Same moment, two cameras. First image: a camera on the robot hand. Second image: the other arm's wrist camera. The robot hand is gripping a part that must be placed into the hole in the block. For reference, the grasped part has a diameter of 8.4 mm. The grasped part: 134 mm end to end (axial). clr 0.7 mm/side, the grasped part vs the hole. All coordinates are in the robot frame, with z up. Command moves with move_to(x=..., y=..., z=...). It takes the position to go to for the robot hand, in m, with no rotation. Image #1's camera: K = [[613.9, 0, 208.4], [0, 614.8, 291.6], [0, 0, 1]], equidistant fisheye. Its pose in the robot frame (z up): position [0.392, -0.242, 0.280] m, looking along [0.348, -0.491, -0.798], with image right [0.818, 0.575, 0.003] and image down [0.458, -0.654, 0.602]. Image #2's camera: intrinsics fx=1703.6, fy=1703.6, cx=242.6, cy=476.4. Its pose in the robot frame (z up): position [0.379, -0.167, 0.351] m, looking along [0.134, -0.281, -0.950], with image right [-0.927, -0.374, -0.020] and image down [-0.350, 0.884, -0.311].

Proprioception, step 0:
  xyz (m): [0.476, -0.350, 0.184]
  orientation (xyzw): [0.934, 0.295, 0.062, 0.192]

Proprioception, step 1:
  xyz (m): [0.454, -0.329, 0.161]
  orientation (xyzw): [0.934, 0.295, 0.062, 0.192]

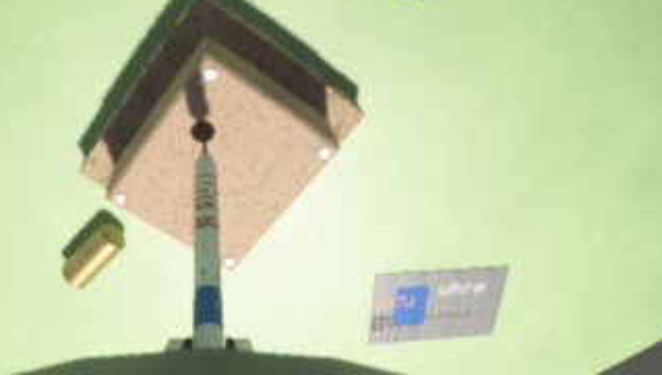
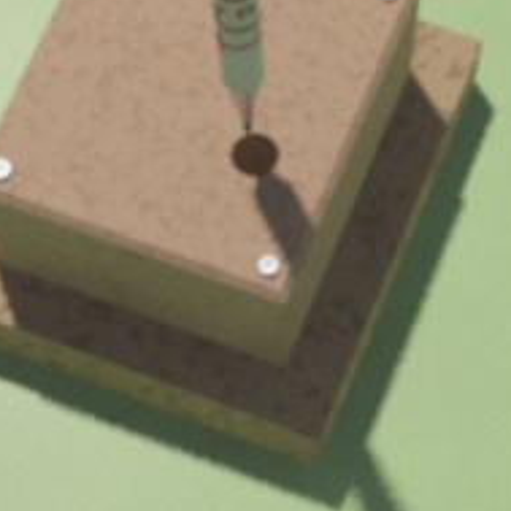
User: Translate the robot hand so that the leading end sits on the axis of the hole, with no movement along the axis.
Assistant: move_to(x=0.452, y=-0.328, z=0.161)

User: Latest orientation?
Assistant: [0.934, 0.295, 0.062, 0.192]
